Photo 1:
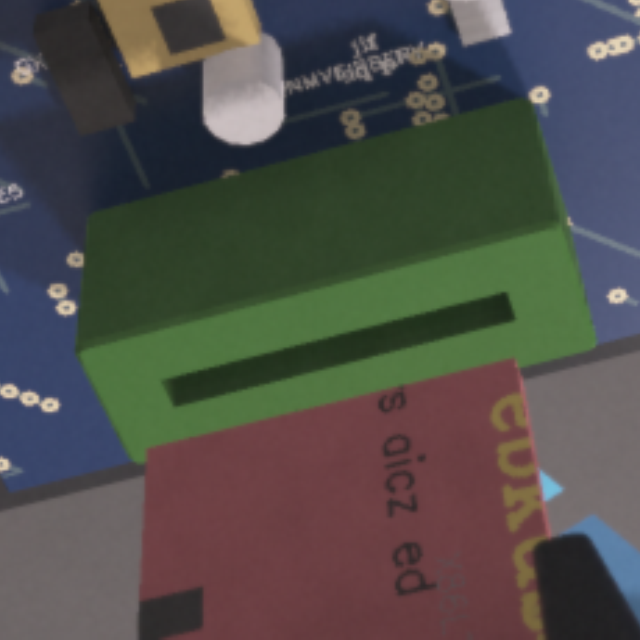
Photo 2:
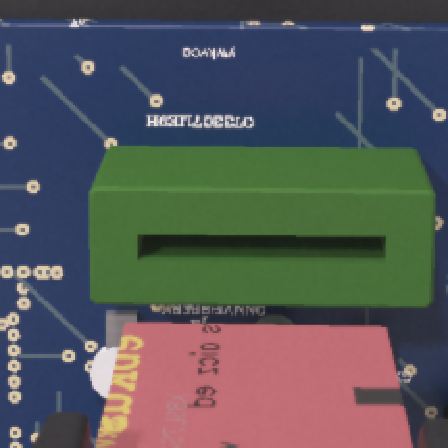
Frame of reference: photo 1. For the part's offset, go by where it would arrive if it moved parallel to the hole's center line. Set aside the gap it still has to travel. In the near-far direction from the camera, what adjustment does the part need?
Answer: Move it farther from the camera.
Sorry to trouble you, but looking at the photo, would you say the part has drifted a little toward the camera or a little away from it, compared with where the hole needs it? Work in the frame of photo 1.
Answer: toward
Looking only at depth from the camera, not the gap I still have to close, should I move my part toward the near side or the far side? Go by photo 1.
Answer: Toward the far side.
